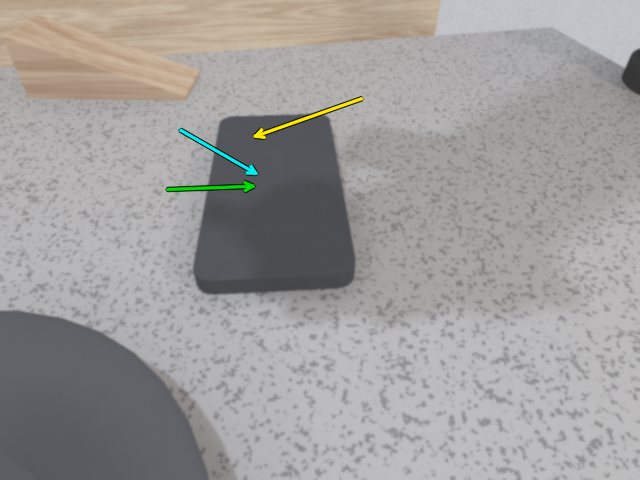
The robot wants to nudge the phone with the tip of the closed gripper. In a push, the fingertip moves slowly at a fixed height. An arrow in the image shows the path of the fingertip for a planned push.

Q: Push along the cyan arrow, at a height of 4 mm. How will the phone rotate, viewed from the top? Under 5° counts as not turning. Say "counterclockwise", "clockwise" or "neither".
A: clockwise
